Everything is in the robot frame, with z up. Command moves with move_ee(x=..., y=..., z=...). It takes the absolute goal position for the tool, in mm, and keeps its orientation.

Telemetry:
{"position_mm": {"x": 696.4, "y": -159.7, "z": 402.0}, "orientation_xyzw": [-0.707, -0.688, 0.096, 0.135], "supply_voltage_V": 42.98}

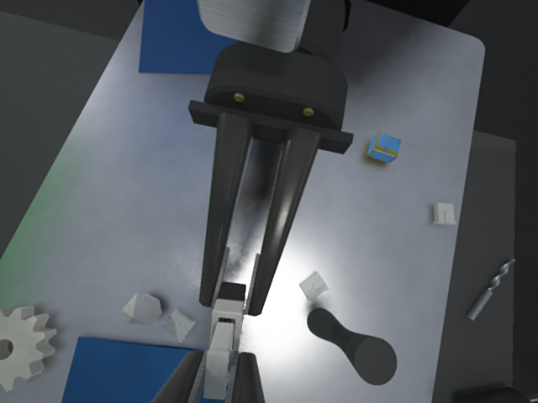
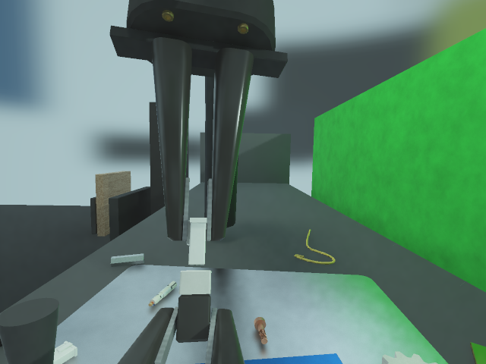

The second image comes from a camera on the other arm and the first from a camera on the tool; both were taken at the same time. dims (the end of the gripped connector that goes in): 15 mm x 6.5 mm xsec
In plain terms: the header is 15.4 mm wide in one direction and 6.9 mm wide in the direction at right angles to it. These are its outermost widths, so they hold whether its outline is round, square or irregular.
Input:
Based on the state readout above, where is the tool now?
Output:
{"x": 696.4, "y": -159.7, "z": 402.0}
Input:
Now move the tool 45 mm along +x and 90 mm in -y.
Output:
move_ee(x=741.4, y=-249.7, z=402.0)
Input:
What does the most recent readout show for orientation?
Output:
[-0.707, -0.688, 0.096, 0.135]
